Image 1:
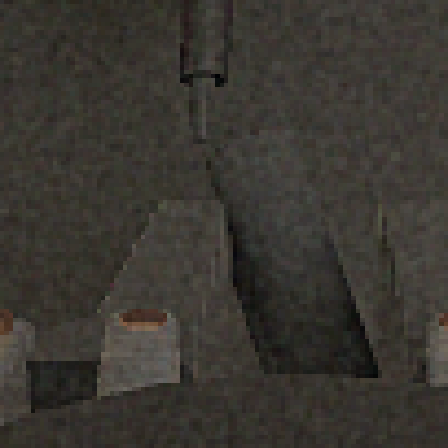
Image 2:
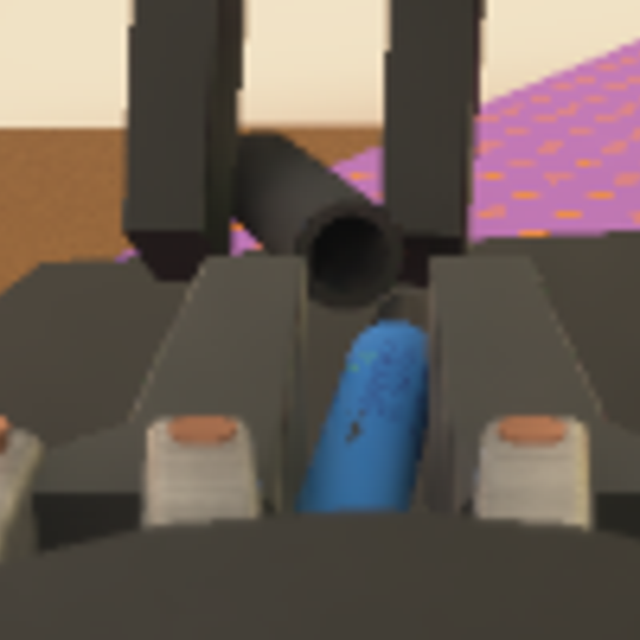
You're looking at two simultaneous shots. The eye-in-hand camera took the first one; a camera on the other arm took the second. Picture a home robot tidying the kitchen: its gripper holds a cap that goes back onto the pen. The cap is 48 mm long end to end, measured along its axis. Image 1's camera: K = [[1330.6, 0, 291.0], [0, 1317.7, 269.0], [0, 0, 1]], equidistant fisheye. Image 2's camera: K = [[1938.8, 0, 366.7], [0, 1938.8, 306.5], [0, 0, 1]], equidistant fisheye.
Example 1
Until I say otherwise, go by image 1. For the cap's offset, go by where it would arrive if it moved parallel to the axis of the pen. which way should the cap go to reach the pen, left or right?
left
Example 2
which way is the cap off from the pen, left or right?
right
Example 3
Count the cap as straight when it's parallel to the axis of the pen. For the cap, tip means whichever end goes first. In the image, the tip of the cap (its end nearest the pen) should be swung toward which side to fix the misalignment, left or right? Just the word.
right
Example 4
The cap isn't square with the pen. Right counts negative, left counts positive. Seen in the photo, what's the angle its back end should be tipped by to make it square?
21°
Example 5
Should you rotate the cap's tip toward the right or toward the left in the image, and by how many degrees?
Toward the right, 21°
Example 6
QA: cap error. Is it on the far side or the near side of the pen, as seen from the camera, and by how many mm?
Near side, 5 mm
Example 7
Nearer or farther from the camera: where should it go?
farther
